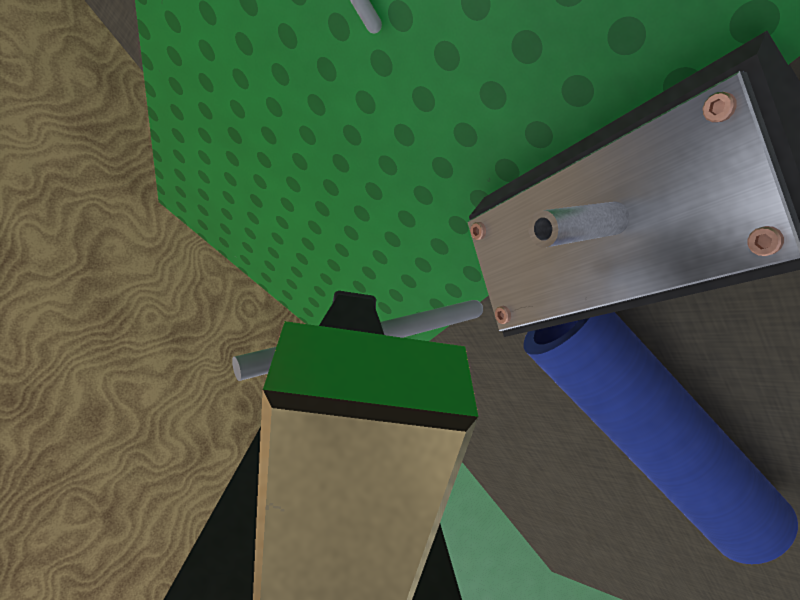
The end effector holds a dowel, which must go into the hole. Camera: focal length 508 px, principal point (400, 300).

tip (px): (480, 307)
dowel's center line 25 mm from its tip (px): (412, 324)
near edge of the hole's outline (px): (552, 226)
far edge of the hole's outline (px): (534, 231)
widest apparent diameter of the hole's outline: 23 px
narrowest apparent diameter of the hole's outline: 18 px
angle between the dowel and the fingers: 57°
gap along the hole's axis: 0.2 mm
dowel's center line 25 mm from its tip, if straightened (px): (412, 324)
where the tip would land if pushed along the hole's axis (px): (480, 307)
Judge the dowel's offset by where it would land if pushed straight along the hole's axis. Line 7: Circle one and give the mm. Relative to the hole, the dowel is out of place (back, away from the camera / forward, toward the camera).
Back, away from the camera, 28.1 mm
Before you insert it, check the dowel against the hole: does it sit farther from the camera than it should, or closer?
Farther
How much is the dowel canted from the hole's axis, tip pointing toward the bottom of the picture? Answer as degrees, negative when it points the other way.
0
